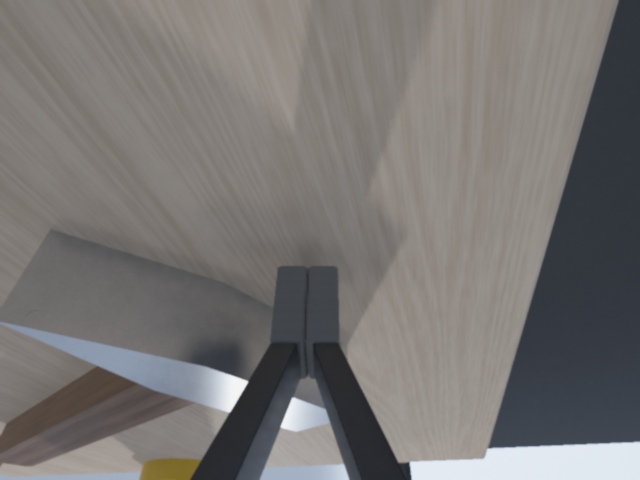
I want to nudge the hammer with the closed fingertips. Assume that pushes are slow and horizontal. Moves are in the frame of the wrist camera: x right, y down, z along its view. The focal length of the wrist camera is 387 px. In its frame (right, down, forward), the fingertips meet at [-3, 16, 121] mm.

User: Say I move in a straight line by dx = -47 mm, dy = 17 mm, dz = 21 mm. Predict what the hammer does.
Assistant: It slides, and turns counterclockwise by about 20° (seen from above).
